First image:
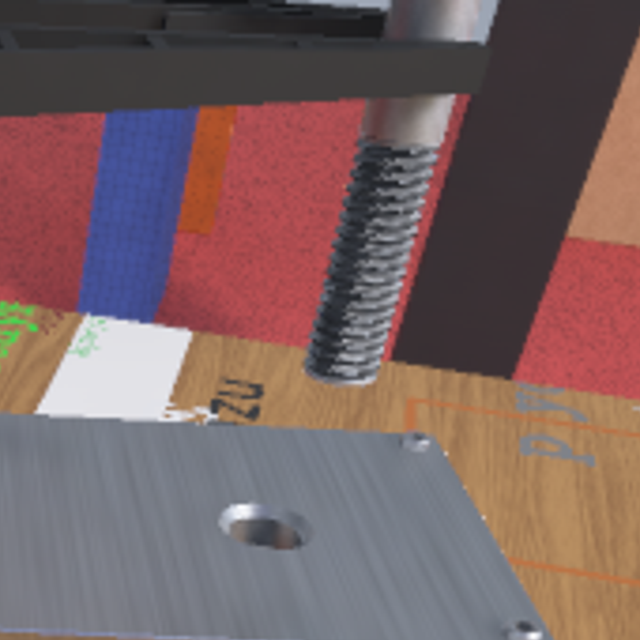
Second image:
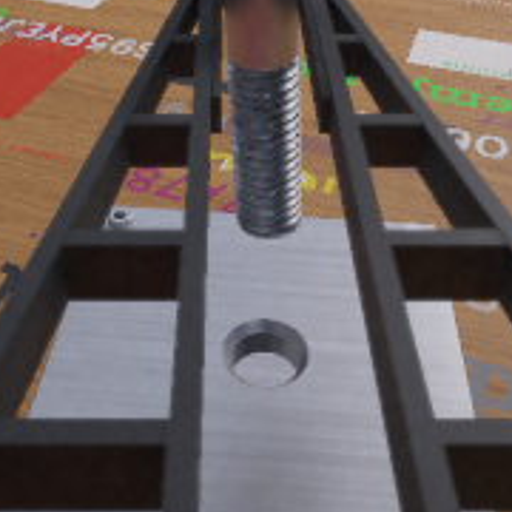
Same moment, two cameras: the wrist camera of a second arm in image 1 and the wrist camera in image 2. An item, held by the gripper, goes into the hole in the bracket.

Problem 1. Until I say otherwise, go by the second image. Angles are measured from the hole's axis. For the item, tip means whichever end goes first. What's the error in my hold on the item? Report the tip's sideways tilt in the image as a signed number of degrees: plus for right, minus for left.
2.9°
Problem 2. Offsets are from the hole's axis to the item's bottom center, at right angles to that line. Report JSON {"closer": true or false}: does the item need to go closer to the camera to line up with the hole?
{"closer": true}
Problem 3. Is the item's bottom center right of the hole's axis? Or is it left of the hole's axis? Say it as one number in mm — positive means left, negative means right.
0
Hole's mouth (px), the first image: [266, 526]
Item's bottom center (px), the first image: [338, 373]
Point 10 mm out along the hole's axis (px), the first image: [280, 471]
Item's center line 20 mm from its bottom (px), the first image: [373, 237]
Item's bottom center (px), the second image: [268, 219]
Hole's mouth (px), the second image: [265, 351]
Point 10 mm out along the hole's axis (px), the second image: [266, 311]
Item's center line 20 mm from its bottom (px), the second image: [265, 123]
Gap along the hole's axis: 27 mm
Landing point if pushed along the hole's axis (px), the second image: [266, 330]
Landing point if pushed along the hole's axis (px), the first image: [295, 527]
